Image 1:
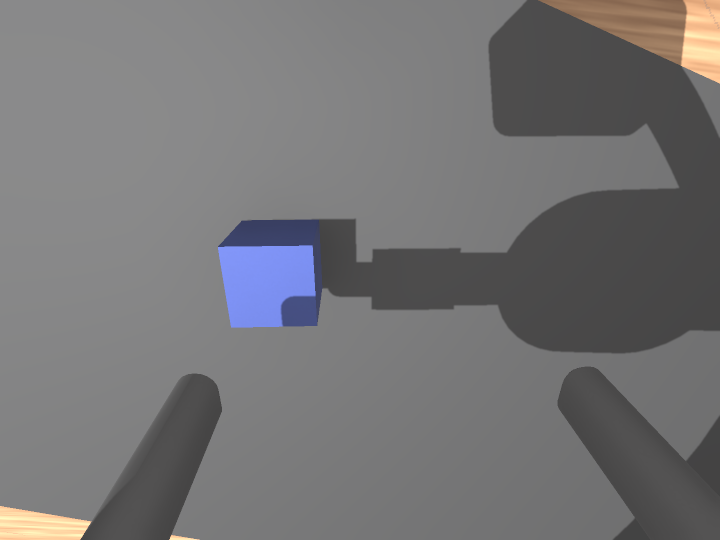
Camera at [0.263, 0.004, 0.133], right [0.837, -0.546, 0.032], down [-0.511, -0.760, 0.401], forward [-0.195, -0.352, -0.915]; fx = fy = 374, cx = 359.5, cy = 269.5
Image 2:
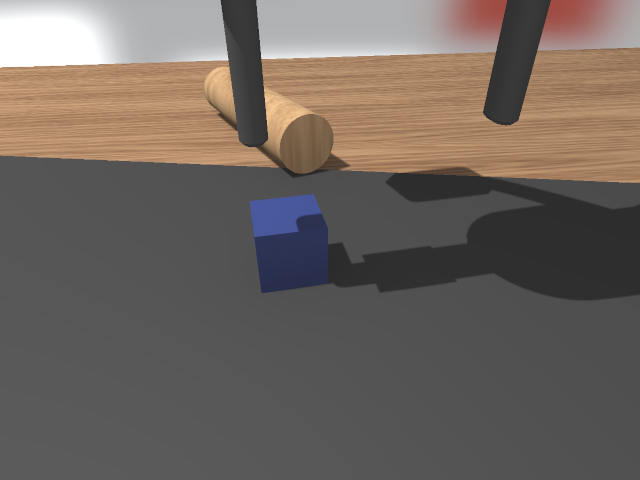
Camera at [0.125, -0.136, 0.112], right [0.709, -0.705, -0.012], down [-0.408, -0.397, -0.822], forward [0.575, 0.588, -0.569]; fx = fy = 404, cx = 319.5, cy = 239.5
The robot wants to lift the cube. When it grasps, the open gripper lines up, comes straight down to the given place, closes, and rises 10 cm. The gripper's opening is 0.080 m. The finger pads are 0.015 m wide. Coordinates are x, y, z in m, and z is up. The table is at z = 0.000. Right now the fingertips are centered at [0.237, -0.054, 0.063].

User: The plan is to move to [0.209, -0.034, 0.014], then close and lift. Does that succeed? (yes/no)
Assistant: yes

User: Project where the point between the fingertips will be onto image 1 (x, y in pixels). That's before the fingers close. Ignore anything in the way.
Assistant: [279, 293]

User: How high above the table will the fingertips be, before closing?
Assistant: 0.014 m
